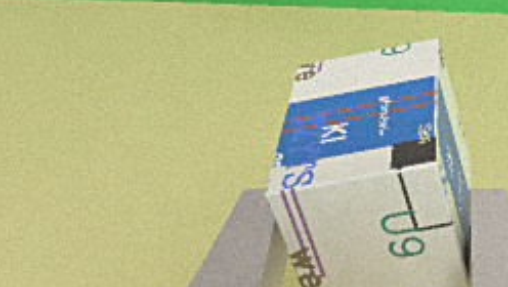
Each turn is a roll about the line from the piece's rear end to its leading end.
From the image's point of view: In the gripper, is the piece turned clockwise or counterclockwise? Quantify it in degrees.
13 deg counterclockwise

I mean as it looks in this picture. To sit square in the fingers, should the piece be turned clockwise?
Yes

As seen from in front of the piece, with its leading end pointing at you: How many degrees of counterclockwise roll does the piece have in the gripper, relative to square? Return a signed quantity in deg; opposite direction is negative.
-13
